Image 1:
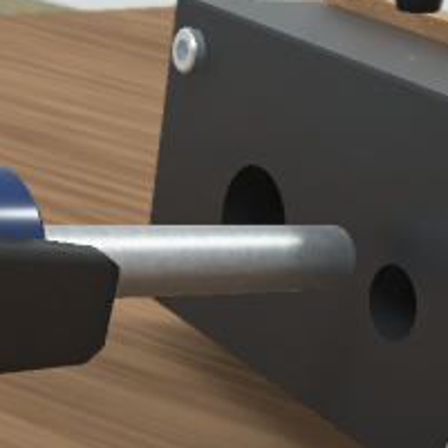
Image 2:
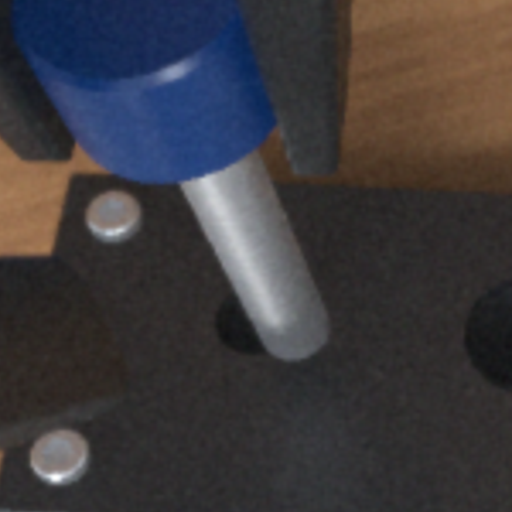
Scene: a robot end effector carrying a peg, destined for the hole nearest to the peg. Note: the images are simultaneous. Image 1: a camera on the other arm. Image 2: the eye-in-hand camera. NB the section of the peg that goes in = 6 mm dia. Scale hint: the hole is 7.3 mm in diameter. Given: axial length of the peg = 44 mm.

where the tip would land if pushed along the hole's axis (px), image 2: (302, 352)
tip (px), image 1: (336, 257)
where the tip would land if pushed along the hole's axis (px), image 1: (369, 256)
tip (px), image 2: (296, 330)
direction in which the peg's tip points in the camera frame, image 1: [0.71, -0.02, 0.71]
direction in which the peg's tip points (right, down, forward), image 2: [0.10, 0.40, 0.91]
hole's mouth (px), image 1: (392, 303)
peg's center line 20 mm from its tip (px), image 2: (236, 203)
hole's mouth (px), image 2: (255, 319)
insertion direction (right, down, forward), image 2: [0.03, 0.44, 0.90]
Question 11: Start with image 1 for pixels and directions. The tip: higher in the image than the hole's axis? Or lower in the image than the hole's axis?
higher
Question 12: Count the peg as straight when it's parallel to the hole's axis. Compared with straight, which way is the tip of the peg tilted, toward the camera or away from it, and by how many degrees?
Away from the camera, 5°
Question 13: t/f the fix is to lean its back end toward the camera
false
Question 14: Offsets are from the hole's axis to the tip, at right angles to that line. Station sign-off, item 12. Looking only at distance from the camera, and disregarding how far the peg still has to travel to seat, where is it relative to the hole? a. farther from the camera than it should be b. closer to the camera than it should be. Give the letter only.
a
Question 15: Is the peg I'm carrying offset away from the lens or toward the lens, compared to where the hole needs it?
It's offset away from the lens.
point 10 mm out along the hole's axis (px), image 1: (302, 309)
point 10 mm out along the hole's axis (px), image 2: (236, 256)
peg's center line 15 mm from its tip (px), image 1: (203, 260)
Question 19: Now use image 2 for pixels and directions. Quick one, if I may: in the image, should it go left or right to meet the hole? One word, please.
left
